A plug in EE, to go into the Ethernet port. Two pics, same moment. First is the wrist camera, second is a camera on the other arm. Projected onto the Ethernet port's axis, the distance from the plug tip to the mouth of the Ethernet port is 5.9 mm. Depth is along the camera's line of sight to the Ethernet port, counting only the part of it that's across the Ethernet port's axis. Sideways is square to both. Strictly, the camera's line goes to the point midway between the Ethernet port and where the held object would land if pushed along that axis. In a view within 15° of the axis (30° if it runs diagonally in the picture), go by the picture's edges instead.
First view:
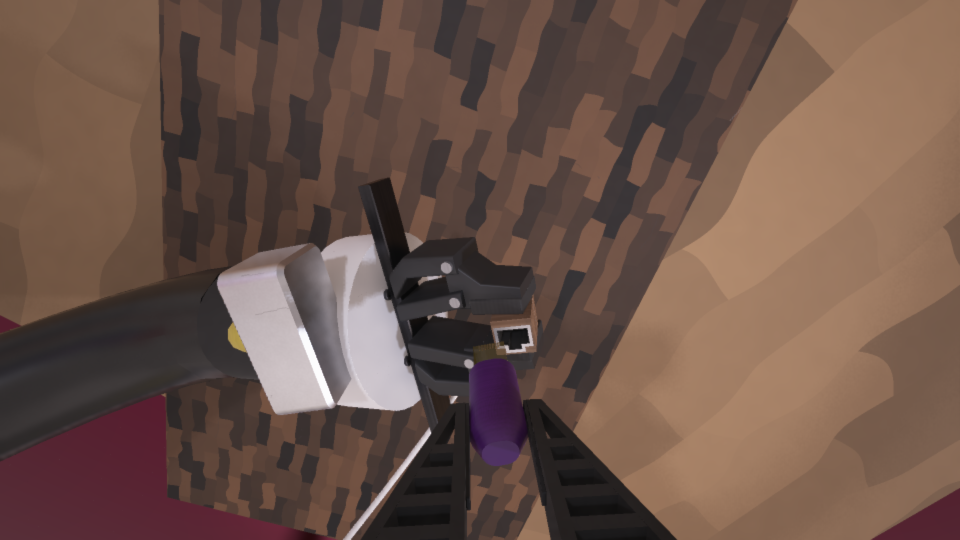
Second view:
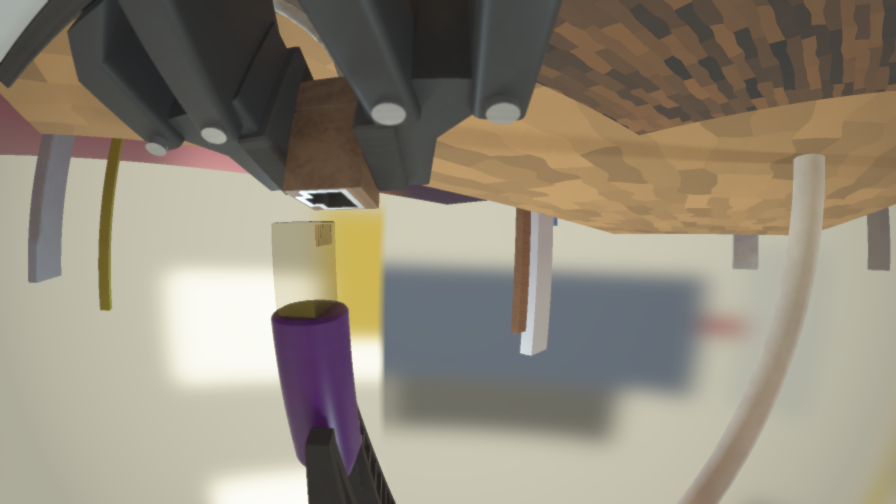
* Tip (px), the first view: (489, 351)
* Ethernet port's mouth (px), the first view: (513, 337)
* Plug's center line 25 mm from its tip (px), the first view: (494, 392)
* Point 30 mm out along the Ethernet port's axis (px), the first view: (505, 386)
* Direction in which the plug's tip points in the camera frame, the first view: [-0.03, -0.33, 0.94]
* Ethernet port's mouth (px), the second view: (334, 200)
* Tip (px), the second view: (306, 221)
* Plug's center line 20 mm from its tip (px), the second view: (312, 336)
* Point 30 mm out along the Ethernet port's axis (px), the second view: (331, 356)
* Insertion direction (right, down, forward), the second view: [0.00, -0.99, 0.11]
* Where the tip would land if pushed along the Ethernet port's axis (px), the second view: (308, 188)
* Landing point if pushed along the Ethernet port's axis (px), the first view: (491, 342)
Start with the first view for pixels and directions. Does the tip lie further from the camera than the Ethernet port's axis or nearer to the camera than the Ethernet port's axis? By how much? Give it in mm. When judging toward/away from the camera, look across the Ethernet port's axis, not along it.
5 mm further
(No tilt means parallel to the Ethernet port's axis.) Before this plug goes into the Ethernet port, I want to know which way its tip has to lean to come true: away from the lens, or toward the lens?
Toward the lens
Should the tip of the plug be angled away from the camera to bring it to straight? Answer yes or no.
no
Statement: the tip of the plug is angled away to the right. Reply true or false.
false
